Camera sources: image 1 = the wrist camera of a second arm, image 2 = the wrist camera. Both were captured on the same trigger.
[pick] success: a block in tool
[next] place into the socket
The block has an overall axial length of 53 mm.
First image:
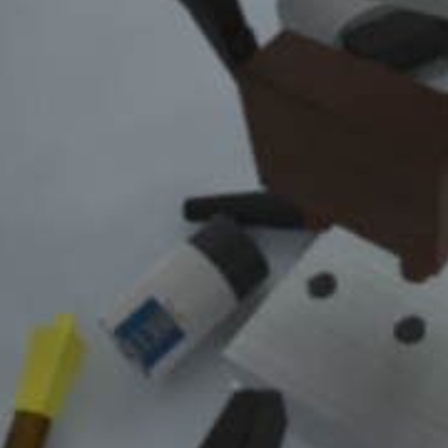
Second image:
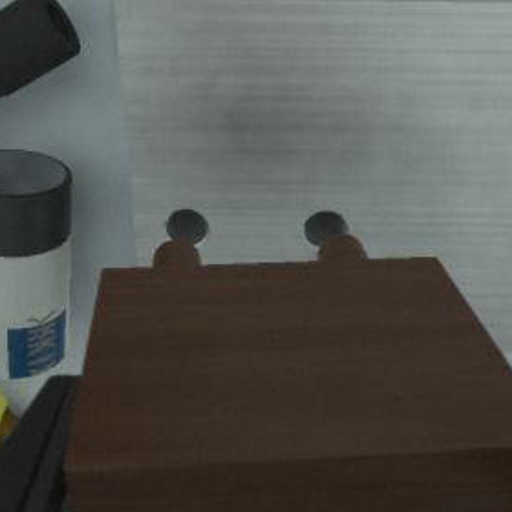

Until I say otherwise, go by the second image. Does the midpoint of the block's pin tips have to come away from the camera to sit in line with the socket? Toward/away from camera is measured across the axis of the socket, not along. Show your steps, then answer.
The second image: leading end at [259, 255], socket at [255, 230]
The first image: leading end at [367, 245], socket at [364, 306]
Let g be the gap along the axis, d the offset away from the second image's camera, and s the offset to the right in the second image
s ≈ 0.5 mm
In the second image it looks 4.5 mm out along the axis: 0.47 g + 0.88 d = 4.5
In the first image it looks 14.6 mm out along the axis: 0.57 g - 0.62 d - 0.55 s = 14.6
Solving: g = 20.0 mm, d = -5.6 mm
Final answer: yes

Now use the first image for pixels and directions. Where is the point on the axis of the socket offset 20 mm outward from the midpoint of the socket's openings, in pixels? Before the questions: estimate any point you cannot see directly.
[354, 261]

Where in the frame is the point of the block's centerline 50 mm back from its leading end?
[356, 98]

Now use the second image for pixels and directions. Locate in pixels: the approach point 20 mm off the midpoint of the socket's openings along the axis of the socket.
[257, 282]

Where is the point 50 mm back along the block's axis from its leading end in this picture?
[307, 484]

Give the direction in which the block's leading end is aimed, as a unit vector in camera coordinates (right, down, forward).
[-0.08, -0.54, 0.84]

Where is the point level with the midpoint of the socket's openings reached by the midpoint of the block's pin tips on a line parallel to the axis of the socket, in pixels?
[256, 205]

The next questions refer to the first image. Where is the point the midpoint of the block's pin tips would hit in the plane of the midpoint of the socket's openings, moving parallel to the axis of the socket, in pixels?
[376, 291]

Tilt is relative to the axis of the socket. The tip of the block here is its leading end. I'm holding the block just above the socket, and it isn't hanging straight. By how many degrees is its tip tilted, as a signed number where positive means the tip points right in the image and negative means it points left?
-4°

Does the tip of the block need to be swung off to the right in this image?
Yes.
